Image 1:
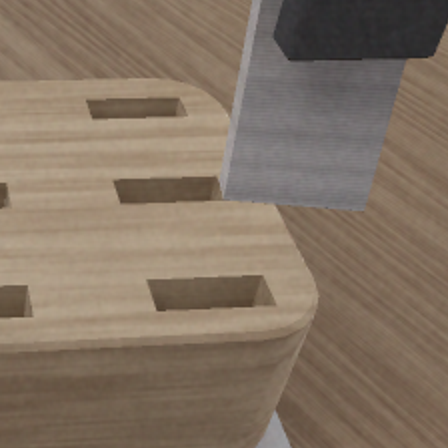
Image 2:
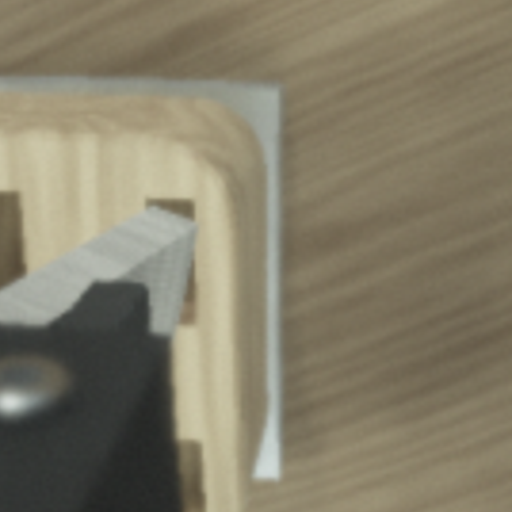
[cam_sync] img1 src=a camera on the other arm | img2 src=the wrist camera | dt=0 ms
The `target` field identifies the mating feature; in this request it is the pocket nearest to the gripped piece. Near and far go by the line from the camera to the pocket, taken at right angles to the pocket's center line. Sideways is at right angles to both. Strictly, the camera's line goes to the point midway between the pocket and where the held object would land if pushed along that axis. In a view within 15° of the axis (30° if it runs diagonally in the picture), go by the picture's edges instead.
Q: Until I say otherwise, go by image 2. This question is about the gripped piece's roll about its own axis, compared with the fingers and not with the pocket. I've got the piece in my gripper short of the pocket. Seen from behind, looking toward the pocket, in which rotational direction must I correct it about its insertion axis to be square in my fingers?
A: Counter-clockwise

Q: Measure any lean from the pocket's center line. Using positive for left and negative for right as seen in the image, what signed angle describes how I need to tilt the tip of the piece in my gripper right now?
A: 12.7°

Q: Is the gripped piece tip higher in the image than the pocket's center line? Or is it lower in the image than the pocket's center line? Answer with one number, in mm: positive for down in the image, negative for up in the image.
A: -5

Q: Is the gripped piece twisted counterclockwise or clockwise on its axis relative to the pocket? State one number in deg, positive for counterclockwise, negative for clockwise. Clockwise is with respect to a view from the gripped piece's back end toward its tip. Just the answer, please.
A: -13.8

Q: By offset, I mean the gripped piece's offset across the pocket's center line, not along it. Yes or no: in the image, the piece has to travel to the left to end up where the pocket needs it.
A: Yes

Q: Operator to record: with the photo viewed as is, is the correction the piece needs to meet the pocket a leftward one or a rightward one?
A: Leftward
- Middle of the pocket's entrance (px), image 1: [210, 292]
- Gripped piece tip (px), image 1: [289, 196]
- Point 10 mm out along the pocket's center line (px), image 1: [226, 241]
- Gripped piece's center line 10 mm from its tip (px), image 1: [306, 123]
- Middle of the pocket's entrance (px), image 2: [171, 263]
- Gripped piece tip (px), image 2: [161, 284]
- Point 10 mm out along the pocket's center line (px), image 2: [154, 289]
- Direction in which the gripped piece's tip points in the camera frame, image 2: [0.17, -0.24, 0.95]
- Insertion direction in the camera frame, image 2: [-0.05, -0.27, 0.96]
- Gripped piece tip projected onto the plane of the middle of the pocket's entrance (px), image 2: [197, 230]
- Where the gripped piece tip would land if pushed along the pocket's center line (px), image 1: [250, 308]
